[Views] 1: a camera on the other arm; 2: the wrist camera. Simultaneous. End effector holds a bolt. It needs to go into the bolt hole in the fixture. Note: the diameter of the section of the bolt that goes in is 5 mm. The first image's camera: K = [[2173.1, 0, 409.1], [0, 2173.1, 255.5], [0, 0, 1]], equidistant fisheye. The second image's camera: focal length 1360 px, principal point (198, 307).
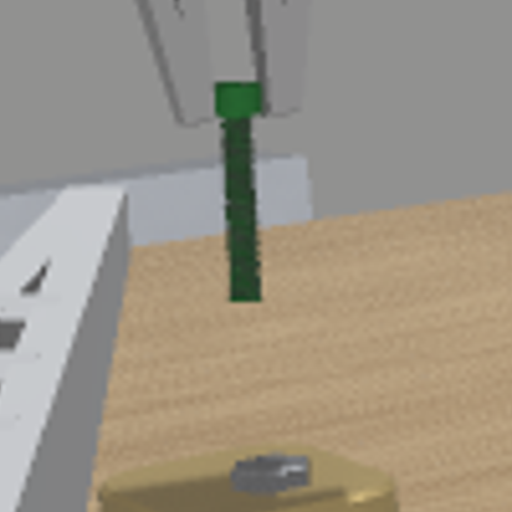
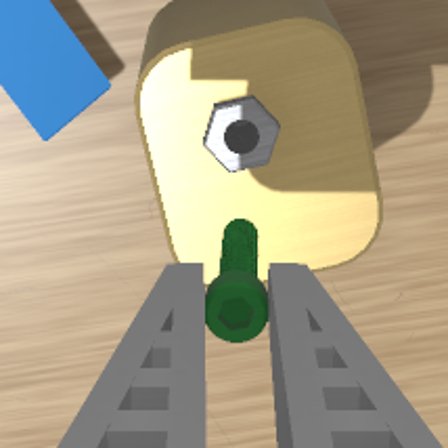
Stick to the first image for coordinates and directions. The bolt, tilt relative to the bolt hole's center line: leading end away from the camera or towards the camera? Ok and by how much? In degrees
0°

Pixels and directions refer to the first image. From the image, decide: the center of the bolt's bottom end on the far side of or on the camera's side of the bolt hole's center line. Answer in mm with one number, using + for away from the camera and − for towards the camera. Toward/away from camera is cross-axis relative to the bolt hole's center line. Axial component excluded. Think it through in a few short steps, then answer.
The first image: leading end at (245, 300), bolt hole at (269, 463)
The second image: leading end at (240, 234), bolt hole at (241, 136)
Let g be the gap along the axis, d the offset away from the first image's camera, and s the offset to the right in the first image
s ≈ -1.0 mm
In the first image it looks 23.0 mm out along the axis: 0.97 g + 0.23 d = 23.0
In the second image it looks 13.2 mm out along the axis: 0.24 g + 0.92 d - 0.32 s = 13.2
Solving: g = 21.7 mm, d = 8.3 mm
Answer: 8.3

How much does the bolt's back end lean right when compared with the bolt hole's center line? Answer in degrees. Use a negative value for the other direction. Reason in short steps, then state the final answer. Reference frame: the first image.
Leading end at (245, 300)
30 mm back along its center line: (234, 87)
If it were straight, that would be at (224, 88)
The difference has a component of 10.0 px right
At about 7.2 px/mm, that's 10.0 / 7.2 = 1.4 mm
Its back end leans asin(1.4 / 30) = 3° that way, so its leading end points left
Answer: 3

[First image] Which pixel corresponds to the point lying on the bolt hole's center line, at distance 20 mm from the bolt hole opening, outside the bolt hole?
(255, 321)

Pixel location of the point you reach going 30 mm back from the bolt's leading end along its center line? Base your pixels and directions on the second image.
(236, 311)

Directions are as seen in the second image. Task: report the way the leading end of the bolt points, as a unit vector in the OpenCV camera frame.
[0.05, -0.35, 0.93]

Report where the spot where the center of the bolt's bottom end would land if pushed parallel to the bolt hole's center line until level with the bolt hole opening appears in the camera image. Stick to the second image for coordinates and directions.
(236, 190)

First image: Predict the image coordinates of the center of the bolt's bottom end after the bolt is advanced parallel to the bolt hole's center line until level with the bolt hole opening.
(261, 450)

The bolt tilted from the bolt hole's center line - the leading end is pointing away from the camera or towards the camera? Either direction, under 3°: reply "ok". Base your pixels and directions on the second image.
ok
